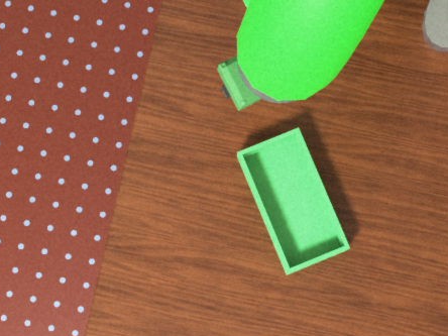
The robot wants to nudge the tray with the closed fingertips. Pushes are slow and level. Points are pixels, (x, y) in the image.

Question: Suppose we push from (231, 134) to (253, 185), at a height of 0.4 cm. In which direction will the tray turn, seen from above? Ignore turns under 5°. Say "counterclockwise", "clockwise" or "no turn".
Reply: counterclockwise

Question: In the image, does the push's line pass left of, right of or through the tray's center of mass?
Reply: Left of it

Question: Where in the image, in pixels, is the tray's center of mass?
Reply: (292, 202)

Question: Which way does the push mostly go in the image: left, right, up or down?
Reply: down
